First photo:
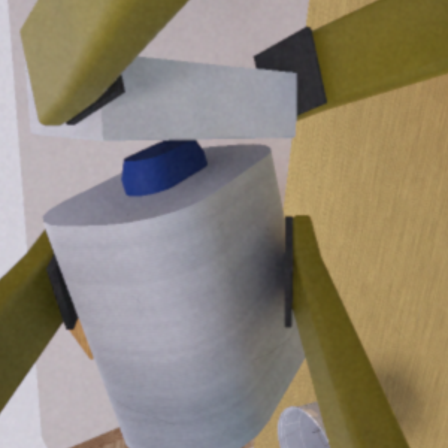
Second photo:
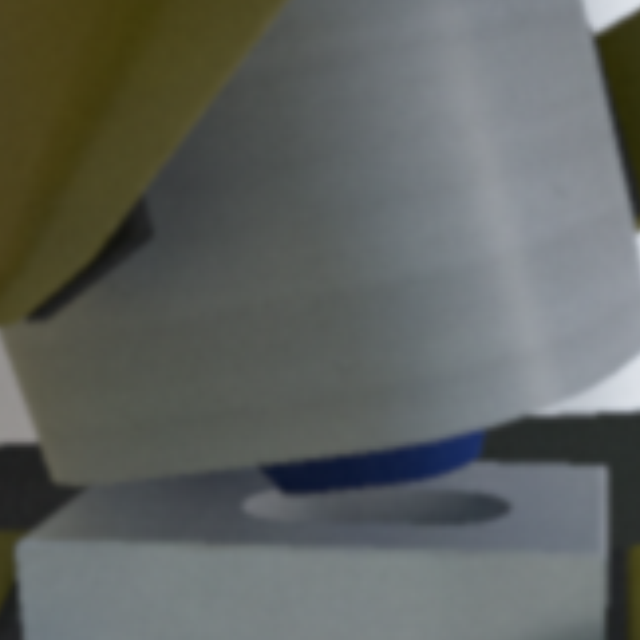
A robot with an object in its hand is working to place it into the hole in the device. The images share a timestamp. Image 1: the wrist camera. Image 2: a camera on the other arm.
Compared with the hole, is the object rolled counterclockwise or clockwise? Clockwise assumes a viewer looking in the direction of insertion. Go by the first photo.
Clockwise
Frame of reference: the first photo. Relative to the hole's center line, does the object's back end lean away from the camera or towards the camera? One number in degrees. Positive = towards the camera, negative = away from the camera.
-7
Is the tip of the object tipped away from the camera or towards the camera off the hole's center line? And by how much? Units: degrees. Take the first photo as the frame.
7° towards
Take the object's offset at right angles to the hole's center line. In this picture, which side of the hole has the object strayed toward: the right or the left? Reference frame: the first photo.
It has strayed toward the left.
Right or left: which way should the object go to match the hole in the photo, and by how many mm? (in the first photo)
Right, 1.0 mm
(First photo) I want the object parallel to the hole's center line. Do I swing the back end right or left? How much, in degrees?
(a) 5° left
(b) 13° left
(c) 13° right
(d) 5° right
b
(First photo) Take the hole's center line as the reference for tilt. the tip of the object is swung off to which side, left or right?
left
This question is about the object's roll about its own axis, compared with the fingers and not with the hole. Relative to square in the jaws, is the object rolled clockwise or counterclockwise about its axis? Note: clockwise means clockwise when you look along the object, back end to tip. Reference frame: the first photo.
Counterclockwise
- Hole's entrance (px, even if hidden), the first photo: (164,136)
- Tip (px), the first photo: (160,147)
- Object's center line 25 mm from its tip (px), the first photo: (187,244)
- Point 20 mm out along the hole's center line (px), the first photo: (167,221)
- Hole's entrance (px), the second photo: (378,505)
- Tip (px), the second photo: (379,472)
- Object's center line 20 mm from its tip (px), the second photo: (319,271)
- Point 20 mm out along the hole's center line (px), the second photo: (374,298)
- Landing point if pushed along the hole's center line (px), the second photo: (379,499)
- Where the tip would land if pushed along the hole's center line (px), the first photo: (160,136)
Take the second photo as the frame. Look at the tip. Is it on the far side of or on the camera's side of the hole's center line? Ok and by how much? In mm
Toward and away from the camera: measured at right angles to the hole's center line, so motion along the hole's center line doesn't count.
2.2 mm to the far side
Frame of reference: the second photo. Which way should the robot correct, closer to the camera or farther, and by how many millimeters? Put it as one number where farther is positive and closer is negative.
-2.2 mm
